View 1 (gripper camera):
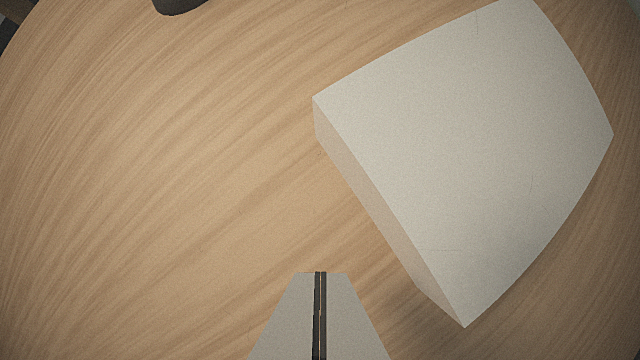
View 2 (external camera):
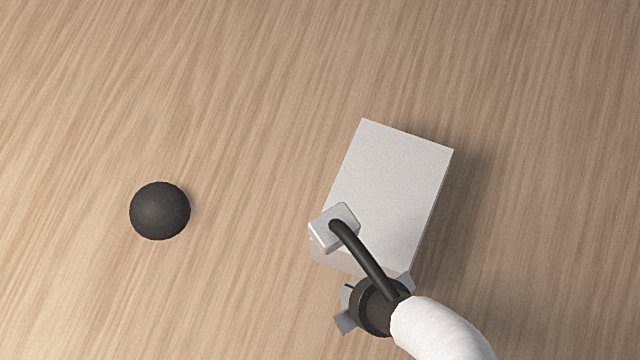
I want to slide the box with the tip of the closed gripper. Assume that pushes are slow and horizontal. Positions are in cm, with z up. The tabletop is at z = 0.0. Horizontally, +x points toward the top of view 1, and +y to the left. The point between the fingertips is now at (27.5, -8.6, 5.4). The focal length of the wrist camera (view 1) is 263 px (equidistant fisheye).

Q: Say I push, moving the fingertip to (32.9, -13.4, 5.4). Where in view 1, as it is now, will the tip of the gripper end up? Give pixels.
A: (442, 133)

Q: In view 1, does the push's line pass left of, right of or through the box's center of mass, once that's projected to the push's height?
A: Left of it

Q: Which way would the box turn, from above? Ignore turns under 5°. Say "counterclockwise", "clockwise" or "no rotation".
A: clockwise

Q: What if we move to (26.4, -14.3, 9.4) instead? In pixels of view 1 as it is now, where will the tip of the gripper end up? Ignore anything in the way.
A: (524, 334)

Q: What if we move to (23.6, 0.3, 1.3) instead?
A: (172, 309)

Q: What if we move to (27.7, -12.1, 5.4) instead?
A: (415, 270)

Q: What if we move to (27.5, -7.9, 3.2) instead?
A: (304, 265)
